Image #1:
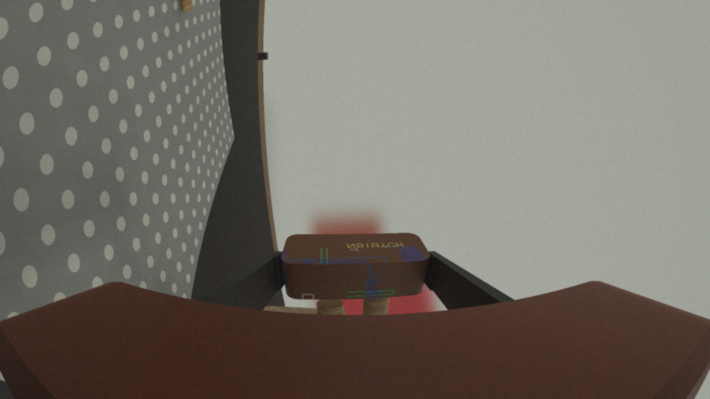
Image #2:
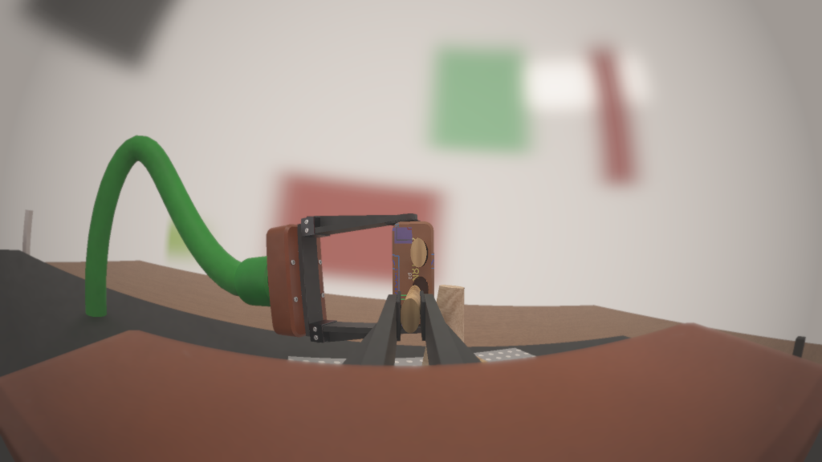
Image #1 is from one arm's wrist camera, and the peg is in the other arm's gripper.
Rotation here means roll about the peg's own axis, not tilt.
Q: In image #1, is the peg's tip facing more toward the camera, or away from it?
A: toward
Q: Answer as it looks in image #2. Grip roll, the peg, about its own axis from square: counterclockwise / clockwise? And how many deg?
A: 0 degrees
